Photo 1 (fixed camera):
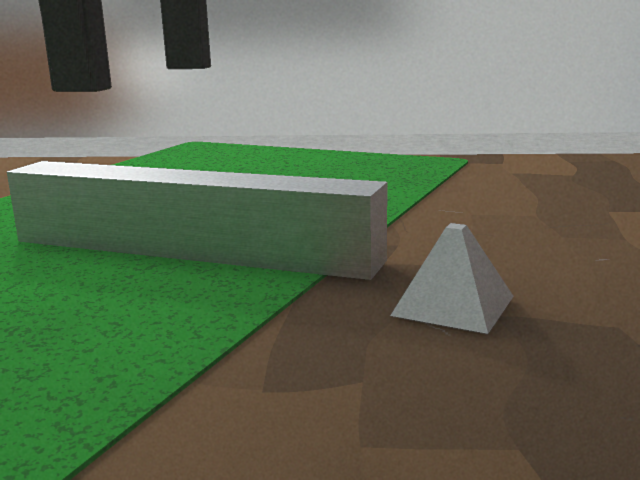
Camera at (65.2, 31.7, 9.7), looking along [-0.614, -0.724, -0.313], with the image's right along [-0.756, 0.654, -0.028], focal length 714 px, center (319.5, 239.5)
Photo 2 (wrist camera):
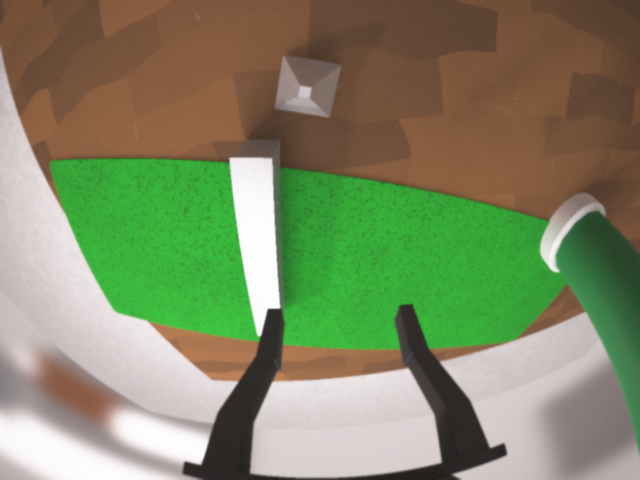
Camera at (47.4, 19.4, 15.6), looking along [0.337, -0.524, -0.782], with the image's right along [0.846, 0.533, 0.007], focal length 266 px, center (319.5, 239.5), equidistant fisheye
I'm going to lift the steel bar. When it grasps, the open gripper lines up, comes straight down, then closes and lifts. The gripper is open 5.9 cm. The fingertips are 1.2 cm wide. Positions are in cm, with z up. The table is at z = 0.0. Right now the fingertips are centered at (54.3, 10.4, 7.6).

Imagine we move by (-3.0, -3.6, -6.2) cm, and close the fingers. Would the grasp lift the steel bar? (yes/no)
yes

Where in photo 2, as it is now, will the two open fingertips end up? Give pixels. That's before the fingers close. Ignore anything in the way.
(233, 256) and (312, 255)
